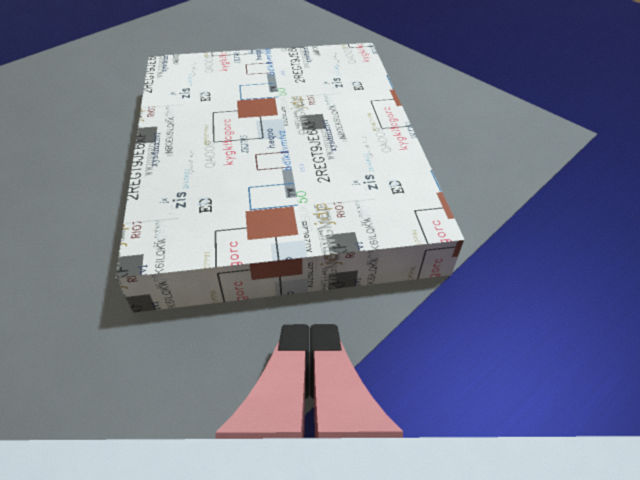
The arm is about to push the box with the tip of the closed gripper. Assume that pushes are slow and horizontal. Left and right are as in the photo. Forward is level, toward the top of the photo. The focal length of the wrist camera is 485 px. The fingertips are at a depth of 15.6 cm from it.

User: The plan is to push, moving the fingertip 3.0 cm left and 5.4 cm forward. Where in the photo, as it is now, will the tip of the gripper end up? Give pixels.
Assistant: [235, 223]

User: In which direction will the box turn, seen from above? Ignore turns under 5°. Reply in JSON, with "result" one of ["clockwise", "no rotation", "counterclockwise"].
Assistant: {"result": "clockwise"}
